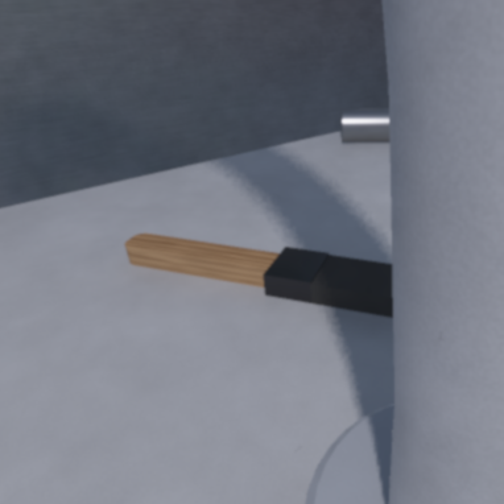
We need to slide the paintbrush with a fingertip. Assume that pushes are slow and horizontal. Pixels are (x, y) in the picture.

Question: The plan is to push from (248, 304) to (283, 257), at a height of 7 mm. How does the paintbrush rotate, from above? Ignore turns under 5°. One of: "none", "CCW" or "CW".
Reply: CCW
